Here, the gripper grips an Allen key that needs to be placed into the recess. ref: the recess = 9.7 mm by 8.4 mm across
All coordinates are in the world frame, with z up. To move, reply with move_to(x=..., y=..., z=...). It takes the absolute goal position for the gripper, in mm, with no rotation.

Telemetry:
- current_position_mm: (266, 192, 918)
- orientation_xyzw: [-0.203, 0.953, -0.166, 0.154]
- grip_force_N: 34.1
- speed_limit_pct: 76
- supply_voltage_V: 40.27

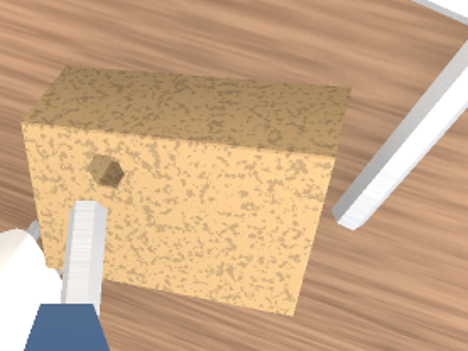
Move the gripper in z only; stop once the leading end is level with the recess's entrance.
move_to(x=266, y=192, z=909)

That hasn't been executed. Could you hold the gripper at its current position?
move_to(x=266, y=192, z=918)
